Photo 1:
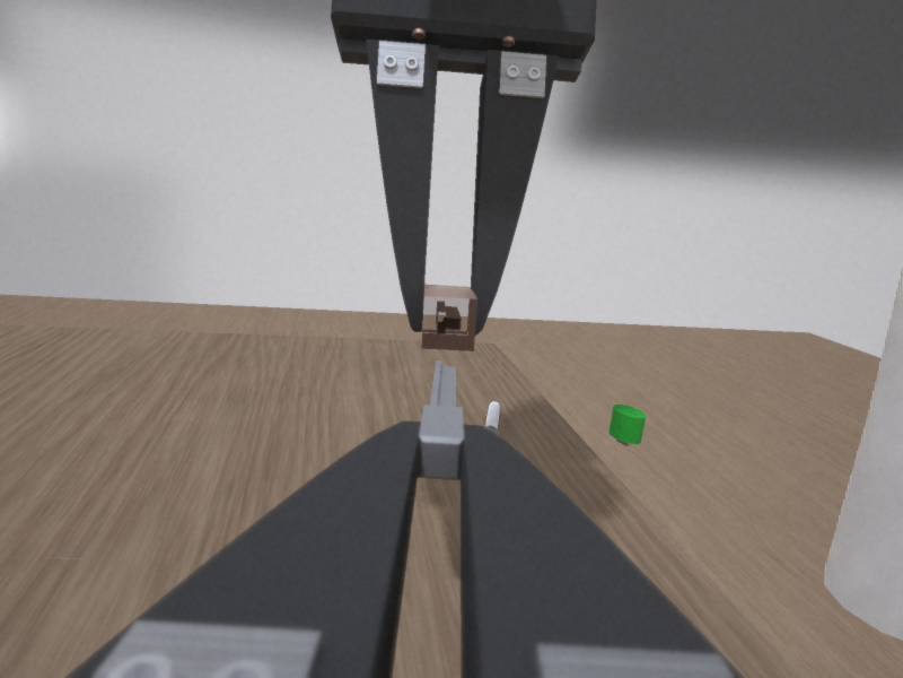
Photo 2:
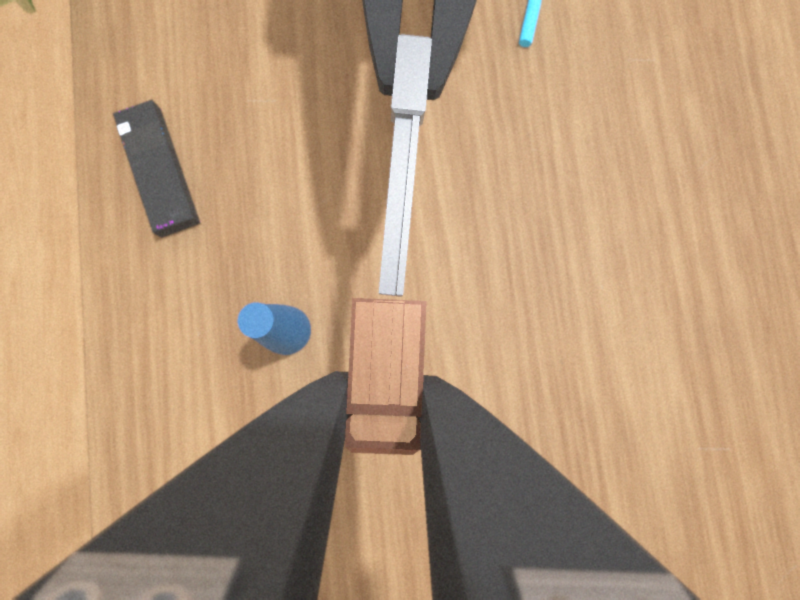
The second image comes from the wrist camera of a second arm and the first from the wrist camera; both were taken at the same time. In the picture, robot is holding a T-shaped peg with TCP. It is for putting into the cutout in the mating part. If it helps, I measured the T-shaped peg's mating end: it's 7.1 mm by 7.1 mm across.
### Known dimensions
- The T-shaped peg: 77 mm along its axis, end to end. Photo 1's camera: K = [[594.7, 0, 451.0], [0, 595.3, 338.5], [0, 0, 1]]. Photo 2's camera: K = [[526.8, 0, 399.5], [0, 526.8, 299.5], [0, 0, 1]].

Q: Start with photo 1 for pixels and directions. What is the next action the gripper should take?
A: Swing the T-shaped peg's tail end 3° right, pivoting on its tip. Move the T-shaped peg 1.5 mm right and 15.9 mm up in the image. Then push it straight in.
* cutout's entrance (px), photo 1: (449, 324)
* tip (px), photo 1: (445, 370)
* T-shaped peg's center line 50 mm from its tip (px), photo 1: (442, 418)
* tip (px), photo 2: (390, 295)
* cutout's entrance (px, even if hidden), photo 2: (389, 301)
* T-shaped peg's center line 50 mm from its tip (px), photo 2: (406, 130)
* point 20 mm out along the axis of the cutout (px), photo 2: (392, 226)
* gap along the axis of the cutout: 2.7 mm
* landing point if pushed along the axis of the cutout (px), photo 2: (390, 304)
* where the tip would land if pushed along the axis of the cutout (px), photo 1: (445, 368)

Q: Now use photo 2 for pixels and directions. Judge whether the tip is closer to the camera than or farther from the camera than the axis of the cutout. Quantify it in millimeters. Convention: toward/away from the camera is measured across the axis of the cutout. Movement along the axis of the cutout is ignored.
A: farther, 16.0 mm

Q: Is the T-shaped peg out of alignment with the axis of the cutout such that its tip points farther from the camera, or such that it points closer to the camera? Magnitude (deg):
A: 0°
